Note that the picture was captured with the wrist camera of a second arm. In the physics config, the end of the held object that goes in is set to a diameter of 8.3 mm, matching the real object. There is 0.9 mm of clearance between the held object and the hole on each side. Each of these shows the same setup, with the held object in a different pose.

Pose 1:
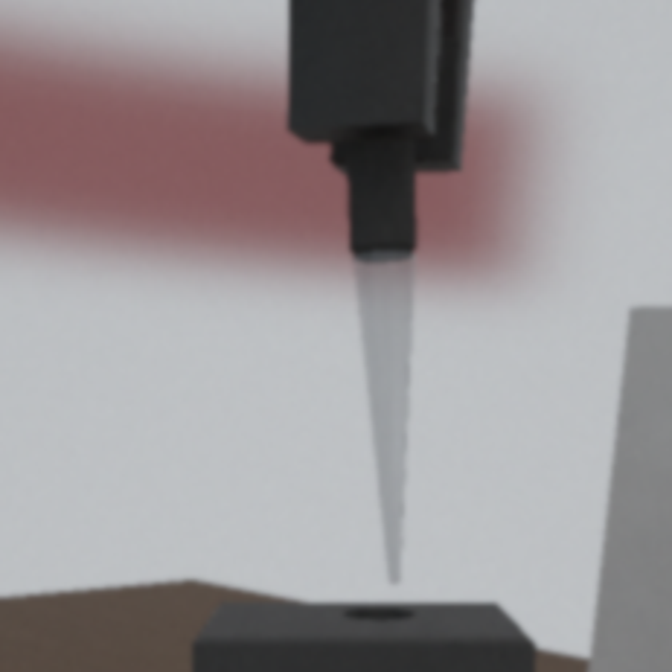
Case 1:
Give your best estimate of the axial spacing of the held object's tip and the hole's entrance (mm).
4.4 mm

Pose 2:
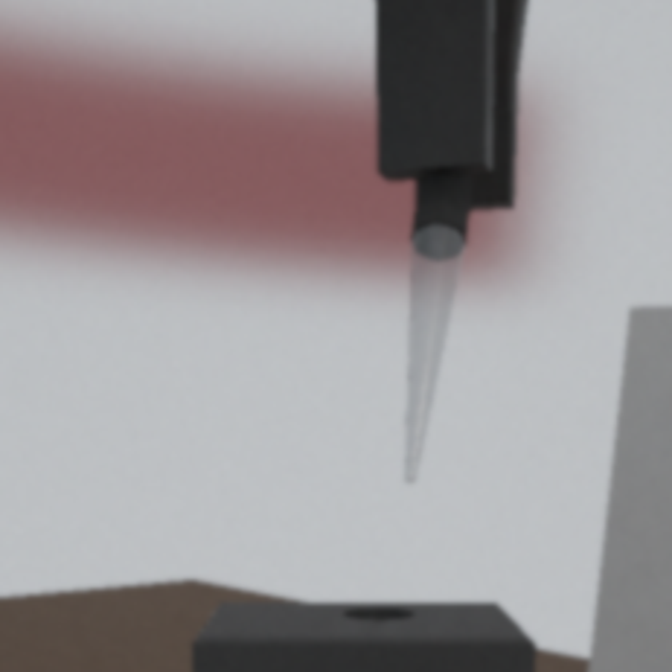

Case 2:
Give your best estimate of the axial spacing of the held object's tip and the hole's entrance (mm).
18.2 mm

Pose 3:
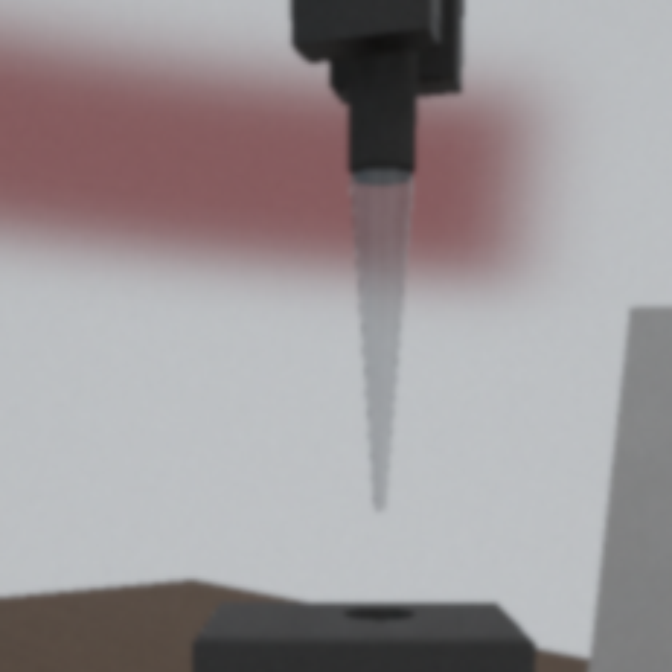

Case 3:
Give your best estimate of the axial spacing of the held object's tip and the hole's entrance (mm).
14.3 mm

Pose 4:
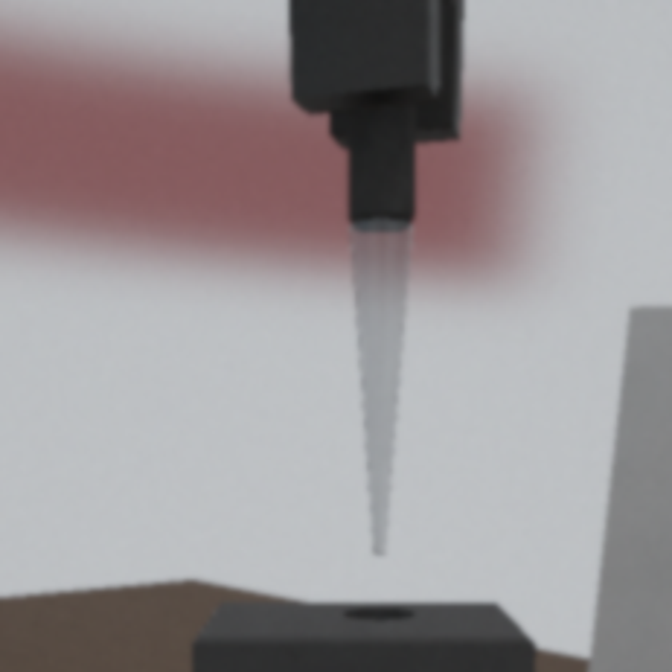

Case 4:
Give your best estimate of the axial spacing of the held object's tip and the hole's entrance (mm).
8.2 mm

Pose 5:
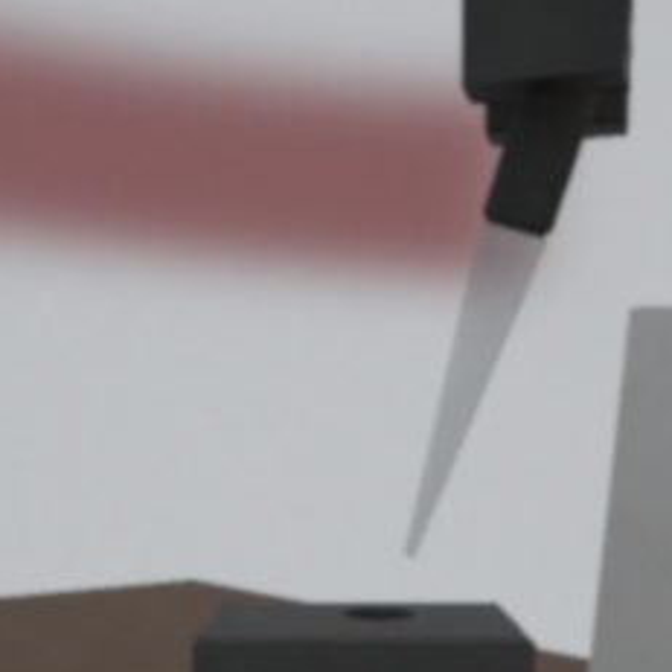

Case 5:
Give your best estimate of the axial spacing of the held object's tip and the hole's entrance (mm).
8.3 mm

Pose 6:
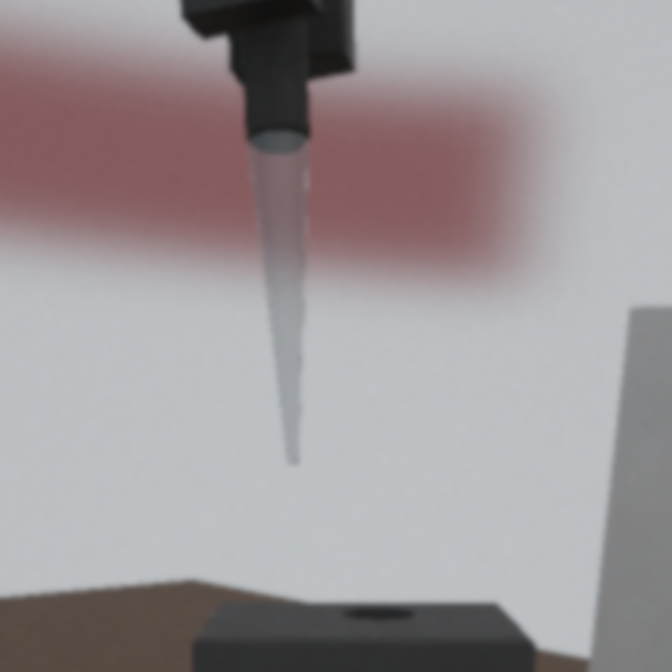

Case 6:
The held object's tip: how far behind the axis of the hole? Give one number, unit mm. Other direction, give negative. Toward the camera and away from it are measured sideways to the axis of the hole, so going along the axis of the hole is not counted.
+2.0

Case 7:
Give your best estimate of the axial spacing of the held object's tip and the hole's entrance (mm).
20.6 mm
